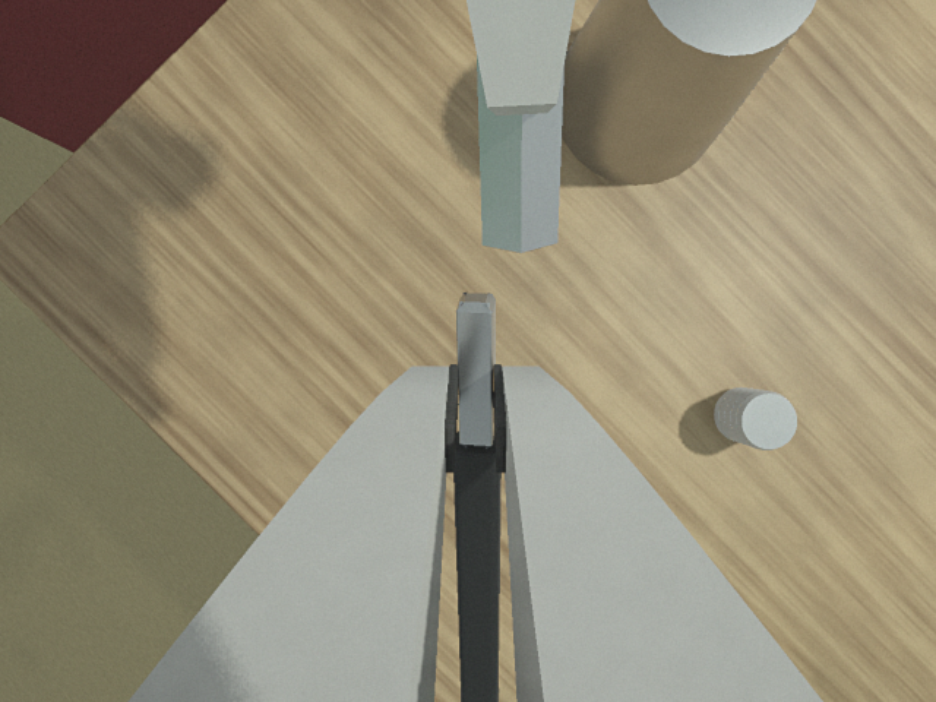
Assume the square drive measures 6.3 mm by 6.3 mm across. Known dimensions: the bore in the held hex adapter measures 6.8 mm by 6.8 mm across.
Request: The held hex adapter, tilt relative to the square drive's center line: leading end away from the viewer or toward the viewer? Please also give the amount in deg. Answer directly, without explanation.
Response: 3° away

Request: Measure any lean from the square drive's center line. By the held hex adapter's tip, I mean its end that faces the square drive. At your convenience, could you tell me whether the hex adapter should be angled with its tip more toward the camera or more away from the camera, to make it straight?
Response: Toward

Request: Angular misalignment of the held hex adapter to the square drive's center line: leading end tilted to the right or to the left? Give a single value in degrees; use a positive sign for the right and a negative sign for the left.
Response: 1

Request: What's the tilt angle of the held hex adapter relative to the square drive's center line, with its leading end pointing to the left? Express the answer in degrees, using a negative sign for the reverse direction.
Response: -1

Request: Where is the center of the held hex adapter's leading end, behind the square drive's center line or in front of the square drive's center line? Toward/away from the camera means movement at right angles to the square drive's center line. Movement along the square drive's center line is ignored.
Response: Behind
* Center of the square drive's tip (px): [476, 297]
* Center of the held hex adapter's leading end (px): [518, 237]
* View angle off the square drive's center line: 65°
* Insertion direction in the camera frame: [0.01, 0.87, 0.49]
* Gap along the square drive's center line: 9.8 mm
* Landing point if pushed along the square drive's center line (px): [517, 291]
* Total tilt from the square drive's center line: 3°
